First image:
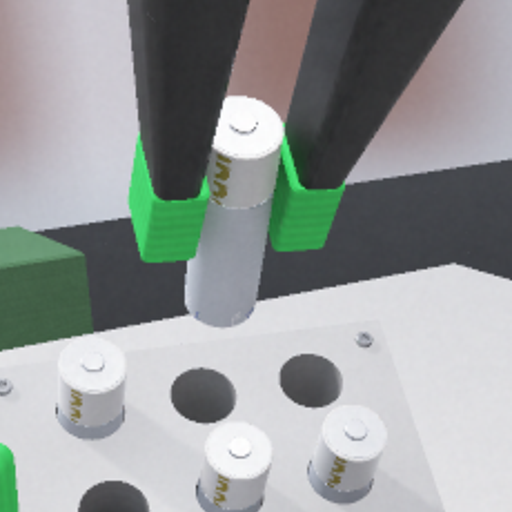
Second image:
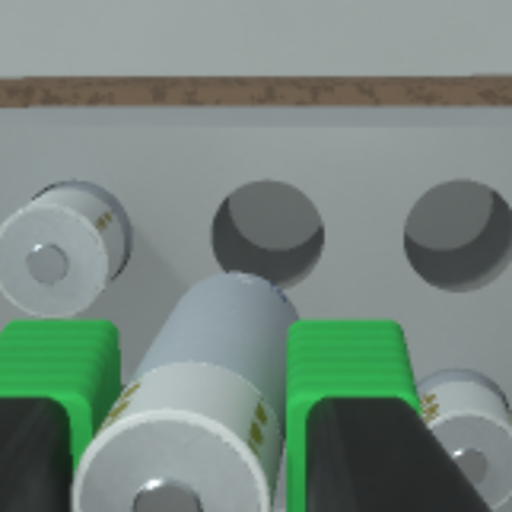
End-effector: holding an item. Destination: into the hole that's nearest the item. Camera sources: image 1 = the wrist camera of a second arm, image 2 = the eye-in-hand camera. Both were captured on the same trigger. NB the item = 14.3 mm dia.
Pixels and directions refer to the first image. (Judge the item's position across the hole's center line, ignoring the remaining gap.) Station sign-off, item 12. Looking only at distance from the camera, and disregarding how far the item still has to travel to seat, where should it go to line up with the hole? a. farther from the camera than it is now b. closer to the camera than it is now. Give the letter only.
a
